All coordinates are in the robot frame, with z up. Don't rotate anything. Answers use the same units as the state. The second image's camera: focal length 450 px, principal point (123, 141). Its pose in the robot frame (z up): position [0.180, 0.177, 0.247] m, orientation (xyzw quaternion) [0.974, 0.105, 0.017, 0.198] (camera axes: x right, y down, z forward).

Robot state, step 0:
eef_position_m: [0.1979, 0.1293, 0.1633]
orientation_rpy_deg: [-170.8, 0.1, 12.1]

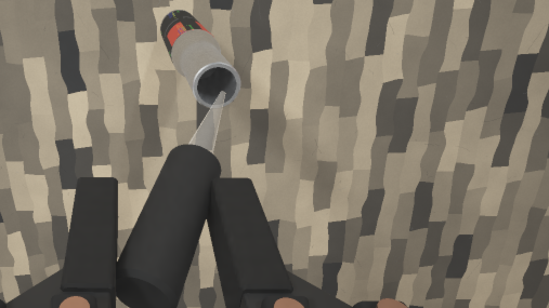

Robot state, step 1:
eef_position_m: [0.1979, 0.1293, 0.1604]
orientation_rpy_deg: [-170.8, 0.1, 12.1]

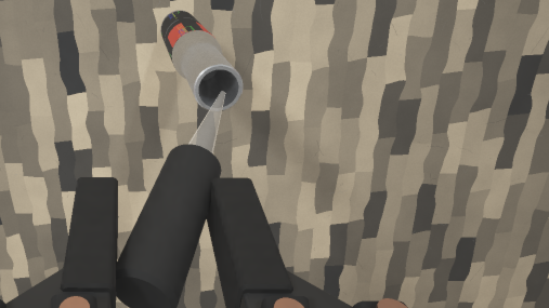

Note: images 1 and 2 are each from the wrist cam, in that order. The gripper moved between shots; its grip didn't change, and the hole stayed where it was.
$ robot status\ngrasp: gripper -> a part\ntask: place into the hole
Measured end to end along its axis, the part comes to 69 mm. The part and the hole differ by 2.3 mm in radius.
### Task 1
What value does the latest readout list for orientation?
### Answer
[-170.8, 0.1, 12.1]
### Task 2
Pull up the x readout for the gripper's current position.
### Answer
0.1979 m
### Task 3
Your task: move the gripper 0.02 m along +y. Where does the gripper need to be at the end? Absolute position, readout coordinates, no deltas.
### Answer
[0.1979, 0.1493, 0.1604]
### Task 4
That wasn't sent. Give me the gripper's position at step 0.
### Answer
[0.1979, 0.1293, 0.1633]
